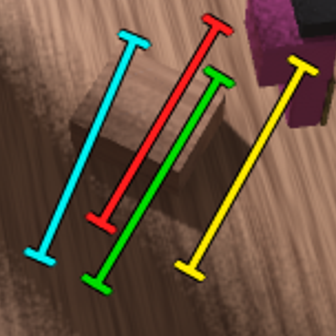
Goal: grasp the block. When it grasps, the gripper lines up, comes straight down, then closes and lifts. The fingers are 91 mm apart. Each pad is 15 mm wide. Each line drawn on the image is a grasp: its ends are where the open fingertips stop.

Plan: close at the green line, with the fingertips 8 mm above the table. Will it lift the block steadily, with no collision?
Yes.
